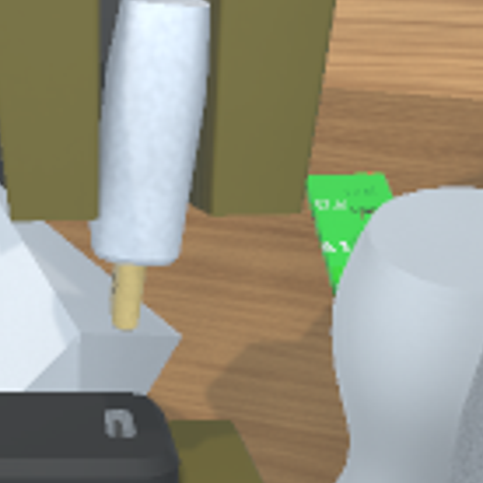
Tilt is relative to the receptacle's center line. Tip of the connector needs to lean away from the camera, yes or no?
No
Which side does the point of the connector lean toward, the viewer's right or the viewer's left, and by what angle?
The viewer's left, 5°
